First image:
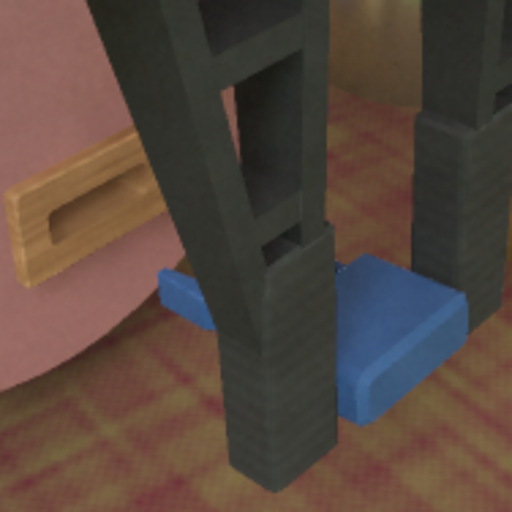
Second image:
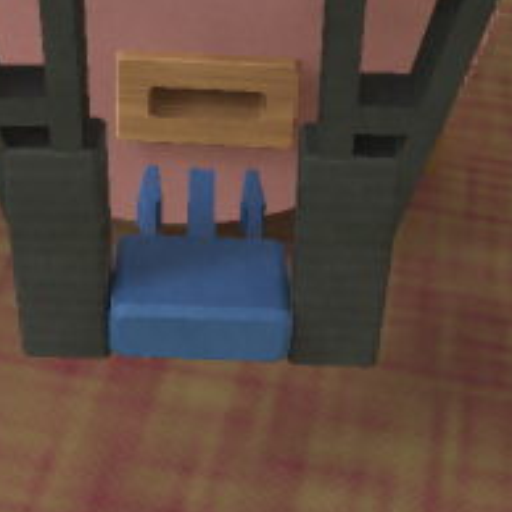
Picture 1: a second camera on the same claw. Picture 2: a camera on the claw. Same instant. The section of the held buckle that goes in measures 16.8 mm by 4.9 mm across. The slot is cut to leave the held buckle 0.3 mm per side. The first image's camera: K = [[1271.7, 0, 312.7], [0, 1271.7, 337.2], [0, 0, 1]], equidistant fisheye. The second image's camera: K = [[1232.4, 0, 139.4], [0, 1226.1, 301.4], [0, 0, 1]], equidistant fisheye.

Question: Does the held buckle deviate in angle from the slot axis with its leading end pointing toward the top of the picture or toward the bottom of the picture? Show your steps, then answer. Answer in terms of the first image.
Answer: Leading end at (201, 261)
30 mm back along its center line: (392, 348)
If it were straight, that would be at (386, 366)
The difference has a component of 18.6 px toward the top of the picture
At about 8.82 px/mm, that's 18.6 / 8.82 = 2.1 mm
Its rear end leans asin(2.1 / 30) = 4° that way, so its leading end points toward the bottom of the picture
Answer: Down

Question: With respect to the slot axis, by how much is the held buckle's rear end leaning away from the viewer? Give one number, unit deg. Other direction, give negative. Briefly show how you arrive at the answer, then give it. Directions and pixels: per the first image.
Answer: If it were straight, the held buckle would be seen about 53° from end-on
It's seen about 52° from end-on
Its rear end leans 53 - 52 = 1° toward the viewer, so its leading end points away from the viewer
Answer: -1

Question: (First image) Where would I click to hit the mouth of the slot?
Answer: (99, 202)

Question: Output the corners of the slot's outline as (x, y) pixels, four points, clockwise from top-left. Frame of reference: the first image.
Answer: (47, 213), (145, 160), (147, 193), (51, 247)

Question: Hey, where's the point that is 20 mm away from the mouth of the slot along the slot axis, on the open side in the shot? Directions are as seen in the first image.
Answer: (201, 261)

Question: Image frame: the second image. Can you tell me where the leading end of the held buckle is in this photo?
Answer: (201, 182)

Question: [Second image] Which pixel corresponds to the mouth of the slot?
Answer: (206, 104)

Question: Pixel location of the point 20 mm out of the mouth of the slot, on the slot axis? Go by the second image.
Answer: (201, 181)

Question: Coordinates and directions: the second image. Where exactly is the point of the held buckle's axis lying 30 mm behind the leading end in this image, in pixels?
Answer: (200, 317)

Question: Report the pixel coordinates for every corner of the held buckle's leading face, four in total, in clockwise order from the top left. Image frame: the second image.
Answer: (145, 164), (257, 169), (255, 199), (145, 195)

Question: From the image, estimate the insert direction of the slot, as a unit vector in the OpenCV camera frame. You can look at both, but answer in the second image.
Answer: [0.08, -0.66, 0.75]

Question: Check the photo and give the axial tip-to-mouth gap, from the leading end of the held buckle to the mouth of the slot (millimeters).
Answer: 19.9 mm

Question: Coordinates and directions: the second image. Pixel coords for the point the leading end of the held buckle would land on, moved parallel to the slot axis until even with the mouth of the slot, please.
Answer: (206, 105)

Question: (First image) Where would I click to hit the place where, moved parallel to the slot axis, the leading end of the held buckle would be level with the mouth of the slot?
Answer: (99, 203)
